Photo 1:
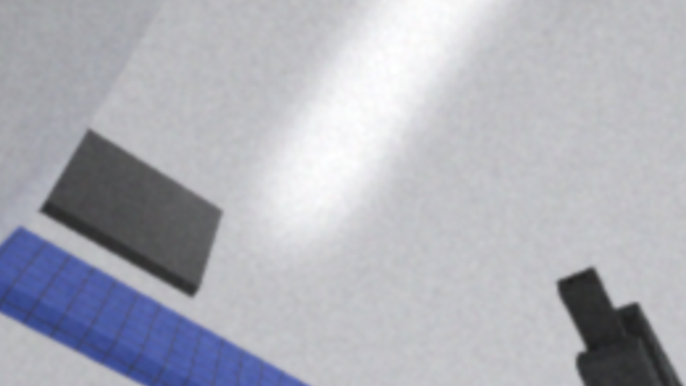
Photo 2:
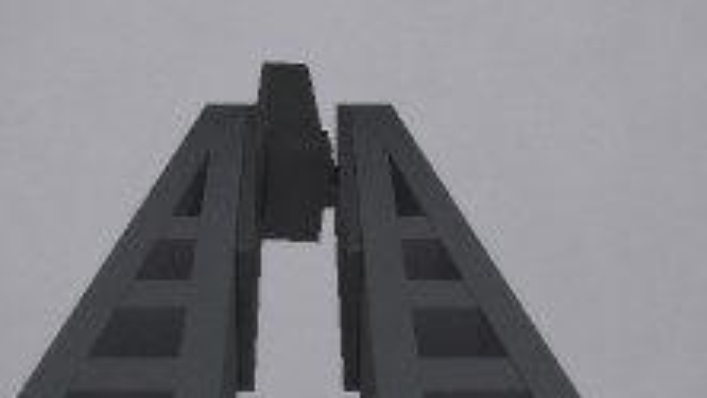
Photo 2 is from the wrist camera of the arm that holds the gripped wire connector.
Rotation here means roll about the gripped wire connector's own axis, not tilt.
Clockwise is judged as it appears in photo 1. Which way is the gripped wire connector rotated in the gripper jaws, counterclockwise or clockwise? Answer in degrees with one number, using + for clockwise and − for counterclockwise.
-8
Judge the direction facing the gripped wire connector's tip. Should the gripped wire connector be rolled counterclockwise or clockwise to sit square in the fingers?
clockwise
